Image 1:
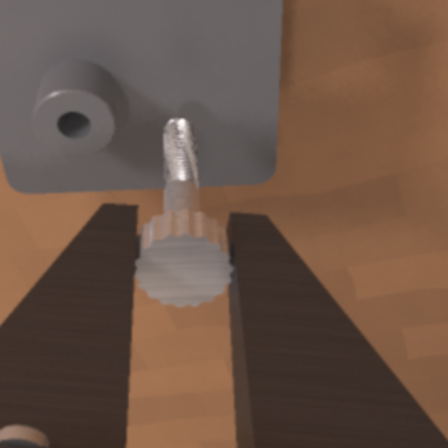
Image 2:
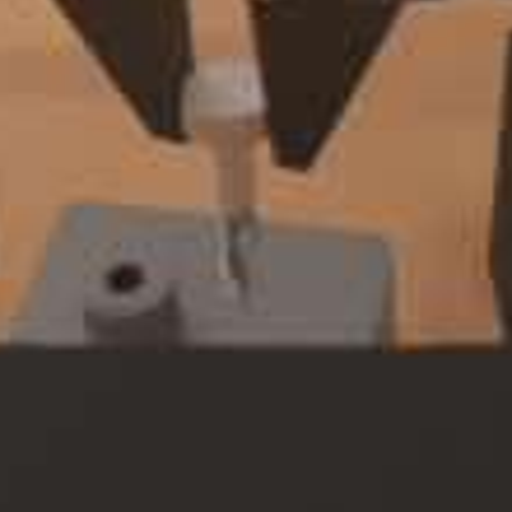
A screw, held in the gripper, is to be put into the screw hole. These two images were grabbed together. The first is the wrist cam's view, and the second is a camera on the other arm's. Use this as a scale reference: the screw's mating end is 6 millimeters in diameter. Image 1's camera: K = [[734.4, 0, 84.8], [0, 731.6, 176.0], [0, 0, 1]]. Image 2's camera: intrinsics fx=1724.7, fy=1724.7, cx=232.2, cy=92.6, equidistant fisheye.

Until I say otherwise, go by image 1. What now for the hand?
Swing the screw's back end 7° away from the camera, pivoting on its tip. Move the screw 20 mm left and 2 mm away from the camera. Then slide it straight in.
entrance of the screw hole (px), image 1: (74, 125)
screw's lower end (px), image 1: (179, 130)
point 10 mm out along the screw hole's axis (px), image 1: (68, 158)
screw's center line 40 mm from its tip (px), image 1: (183, 271)
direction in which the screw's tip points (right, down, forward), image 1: [0.09, -0.57, 0.82]
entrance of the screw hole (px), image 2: (124, 278)
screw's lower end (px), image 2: (242, 295)
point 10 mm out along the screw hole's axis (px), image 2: (116, 236)
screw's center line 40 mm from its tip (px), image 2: (230, 89)
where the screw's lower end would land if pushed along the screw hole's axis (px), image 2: (243, 301)
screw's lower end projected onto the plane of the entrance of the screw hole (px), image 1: (179, 126)
